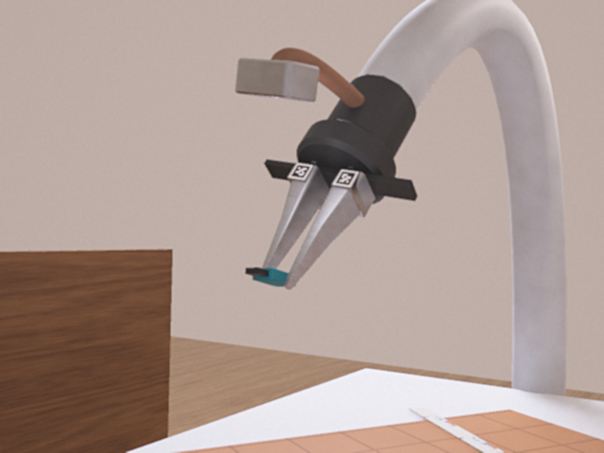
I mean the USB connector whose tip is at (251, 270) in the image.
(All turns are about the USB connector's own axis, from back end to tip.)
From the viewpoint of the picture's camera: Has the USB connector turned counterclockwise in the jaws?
yes

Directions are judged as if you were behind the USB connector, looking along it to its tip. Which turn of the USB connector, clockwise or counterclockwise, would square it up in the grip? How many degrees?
counterclockwise, 12°

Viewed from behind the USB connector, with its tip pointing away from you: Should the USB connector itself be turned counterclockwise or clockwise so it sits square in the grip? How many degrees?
counterclockwise, 12°
